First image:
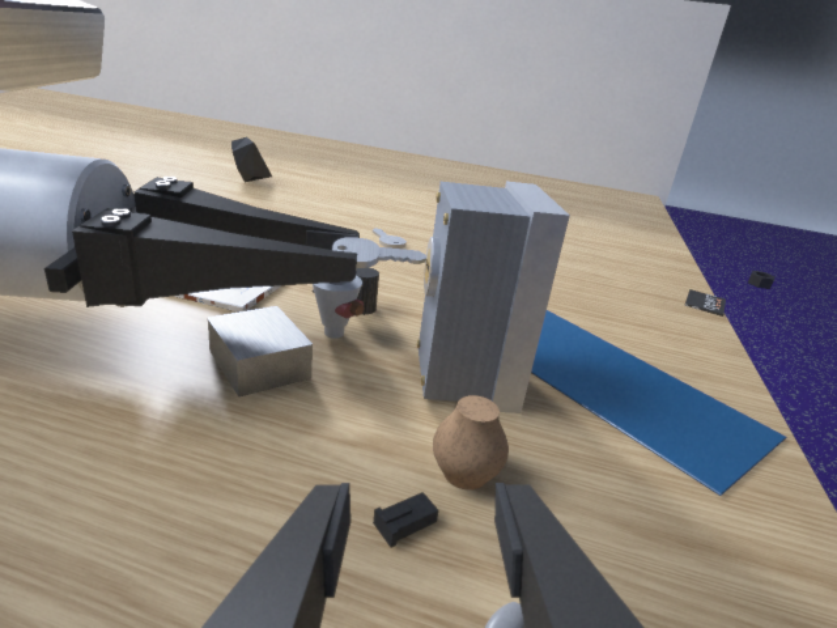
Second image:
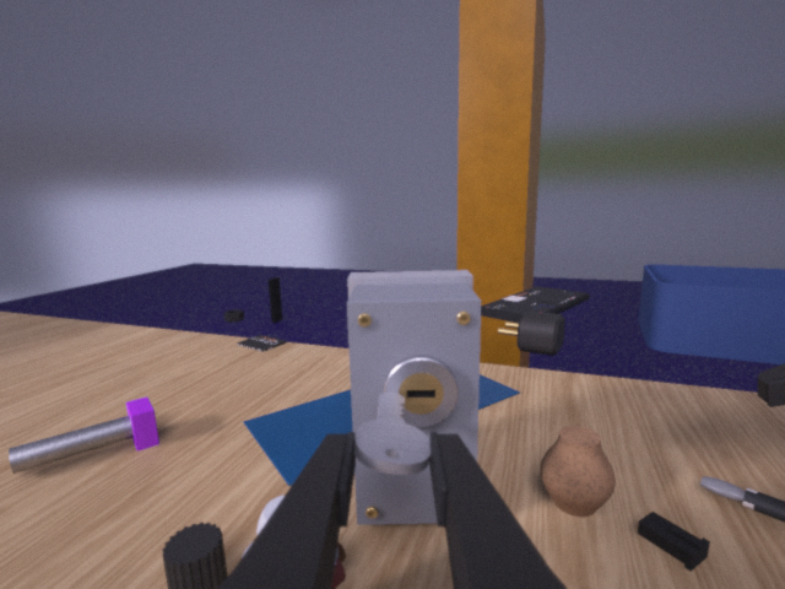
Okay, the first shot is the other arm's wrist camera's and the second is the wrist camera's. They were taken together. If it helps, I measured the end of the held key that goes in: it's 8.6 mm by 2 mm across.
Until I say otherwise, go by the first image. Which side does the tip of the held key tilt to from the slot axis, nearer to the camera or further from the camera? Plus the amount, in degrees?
0°
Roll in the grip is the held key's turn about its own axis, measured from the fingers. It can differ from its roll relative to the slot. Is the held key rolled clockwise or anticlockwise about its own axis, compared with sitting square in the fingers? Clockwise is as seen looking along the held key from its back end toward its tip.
clockwise
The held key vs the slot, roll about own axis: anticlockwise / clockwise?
clockwise
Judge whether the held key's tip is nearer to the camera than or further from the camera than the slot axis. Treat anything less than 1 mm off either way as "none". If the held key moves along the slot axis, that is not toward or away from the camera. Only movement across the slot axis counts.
further
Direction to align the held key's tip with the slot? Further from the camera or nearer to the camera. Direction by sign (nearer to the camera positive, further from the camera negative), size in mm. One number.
8.7
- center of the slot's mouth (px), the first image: [427, 266]
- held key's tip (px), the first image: [425, 258]
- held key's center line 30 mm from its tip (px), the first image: [354, 252]
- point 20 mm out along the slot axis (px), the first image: [378, 262]
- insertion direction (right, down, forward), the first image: [0.99, 0.08, 0.11]
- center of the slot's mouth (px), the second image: [421, 393]
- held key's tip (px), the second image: [392, 394]
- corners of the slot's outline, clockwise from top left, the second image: [406, 390], [435, 389], [435, 397], [406, 397]
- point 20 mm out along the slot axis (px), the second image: [425, 425]
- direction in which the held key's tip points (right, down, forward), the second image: [0.00, -0.22, 0.97]
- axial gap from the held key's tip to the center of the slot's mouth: 0.2 mm
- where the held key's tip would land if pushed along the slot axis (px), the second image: [392, 394]
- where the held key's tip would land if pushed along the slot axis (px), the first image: [426, 258]
